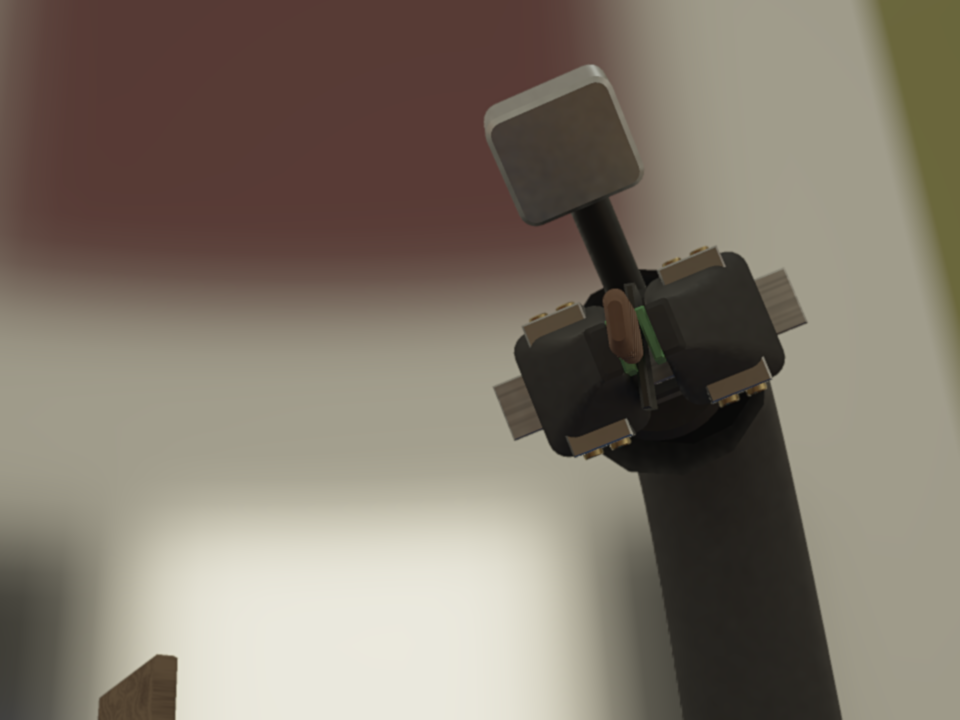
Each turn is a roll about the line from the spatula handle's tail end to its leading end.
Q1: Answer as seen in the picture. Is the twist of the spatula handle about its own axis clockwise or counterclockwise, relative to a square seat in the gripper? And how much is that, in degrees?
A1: 14 degrees clockwise
